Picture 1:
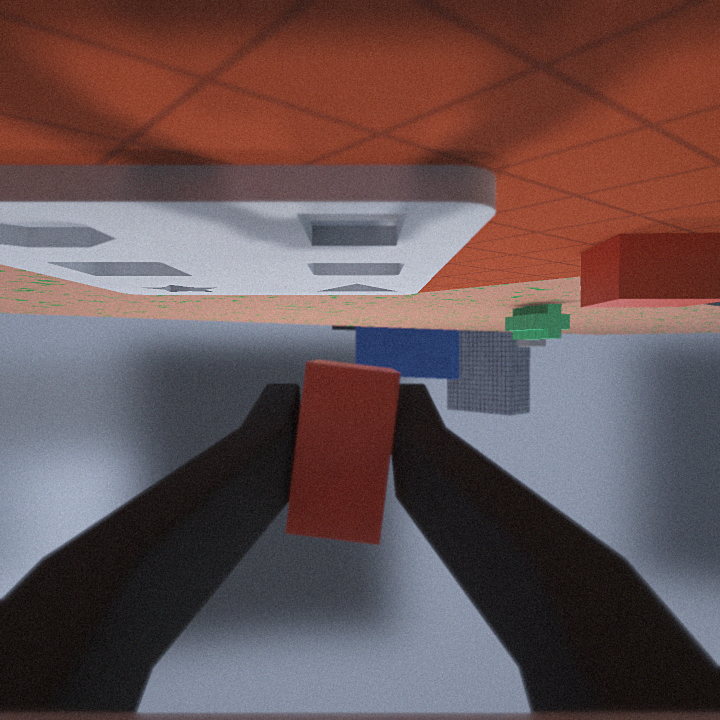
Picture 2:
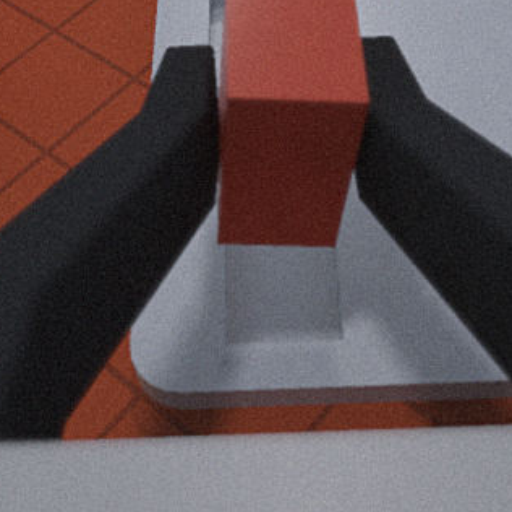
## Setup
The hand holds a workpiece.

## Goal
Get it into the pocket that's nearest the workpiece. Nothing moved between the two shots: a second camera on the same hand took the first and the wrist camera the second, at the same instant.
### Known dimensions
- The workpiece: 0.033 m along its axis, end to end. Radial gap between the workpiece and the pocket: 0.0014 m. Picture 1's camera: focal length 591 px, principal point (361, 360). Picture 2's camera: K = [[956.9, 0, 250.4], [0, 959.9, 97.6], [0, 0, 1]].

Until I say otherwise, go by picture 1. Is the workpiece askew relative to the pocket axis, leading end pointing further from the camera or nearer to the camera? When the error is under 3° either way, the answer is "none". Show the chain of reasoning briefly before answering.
Leading end at (354, 365)
30 mm back along its center line: (337, 500)
If it were straight, that would be at (354, 501)
The difference has a component of 0.1 px nearer to the camera
At about 1.17 px/mm, that's 0.1 / 1.17 = 0.1 mm
Its rear end leans asin(0.1 / 30) = 0° that way
Answer: none
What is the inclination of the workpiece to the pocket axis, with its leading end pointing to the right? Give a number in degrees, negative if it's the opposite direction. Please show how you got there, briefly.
Leading end at (354, 365)
30 mm back along its center line: (337, 500)
If it were straight, that would be at (354, 501)
The difference has a component of 16.6 px to the left
At about 4.53 px/mm, that's 16.6 / 4.53 = 3.7 mm
Its rear end leans asin(3.7 / 30) = 7° that way, so its leading end points to the right
Answer: 7
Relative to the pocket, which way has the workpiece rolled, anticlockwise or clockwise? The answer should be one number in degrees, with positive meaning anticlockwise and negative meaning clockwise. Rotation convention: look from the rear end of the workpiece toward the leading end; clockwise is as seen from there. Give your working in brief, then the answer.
Across its leading end, its midline runs from (313, 360) to (395, 370)
Matched to the pocket, that would run from (313, 360) to (395, 370)
So it's rolled about 0°
Answer: 0
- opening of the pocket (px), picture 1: (353, 232)
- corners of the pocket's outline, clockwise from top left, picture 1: (296, 213), (407, 213), (396, 246), (312, 246)
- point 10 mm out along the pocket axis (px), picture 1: (353, 277)
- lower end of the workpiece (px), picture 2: (273, 162)
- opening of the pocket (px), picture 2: (280, 256)
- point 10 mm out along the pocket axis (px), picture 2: (278, 225)
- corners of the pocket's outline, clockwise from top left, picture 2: (225, 183), (330, 178), (344, 339), (224, 344)
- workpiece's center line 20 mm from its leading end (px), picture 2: (284, 78)
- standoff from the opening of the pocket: 29.5 mm
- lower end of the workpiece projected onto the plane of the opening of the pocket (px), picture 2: (279, 260)
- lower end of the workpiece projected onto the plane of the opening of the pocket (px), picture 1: (354, 231)
